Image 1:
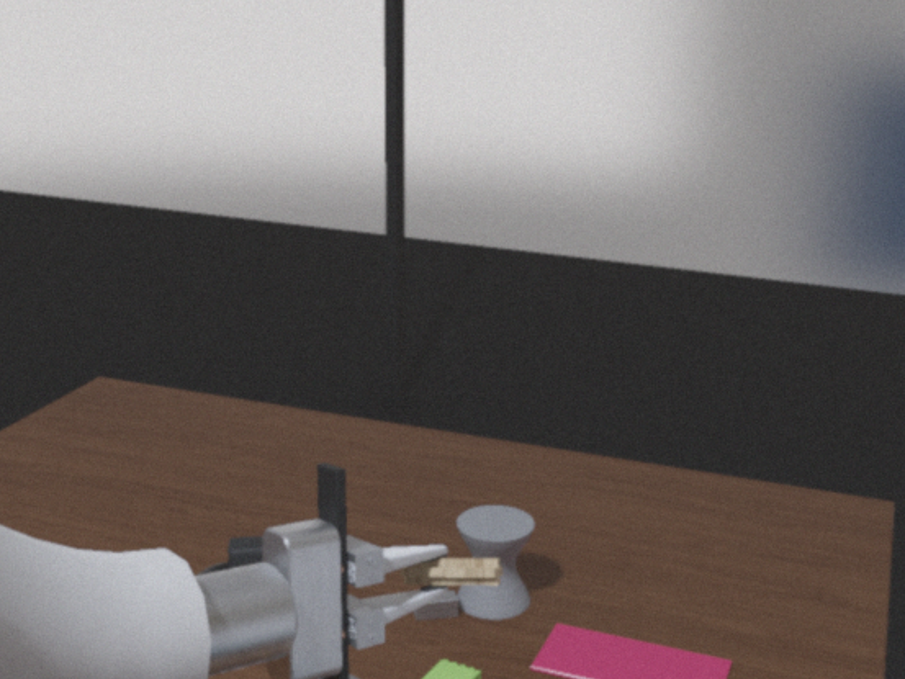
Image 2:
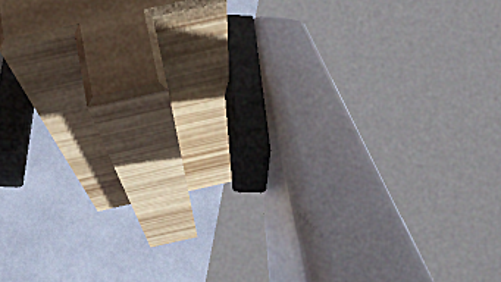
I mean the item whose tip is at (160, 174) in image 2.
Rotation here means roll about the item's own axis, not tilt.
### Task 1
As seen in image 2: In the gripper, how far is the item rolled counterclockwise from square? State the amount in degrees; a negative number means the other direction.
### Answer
+13

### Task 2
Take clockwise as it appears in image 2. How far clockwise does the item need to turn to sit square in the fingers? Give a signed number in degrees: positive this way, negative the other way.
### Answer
+13

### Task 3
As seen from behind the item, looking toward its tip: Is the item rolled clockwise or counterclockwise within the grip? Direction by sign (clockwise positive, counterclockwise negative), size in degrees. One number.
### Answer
-13

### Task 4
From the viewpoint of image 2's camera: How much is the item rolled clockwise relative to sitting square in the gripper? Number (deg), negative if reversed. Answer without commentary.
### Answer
-13
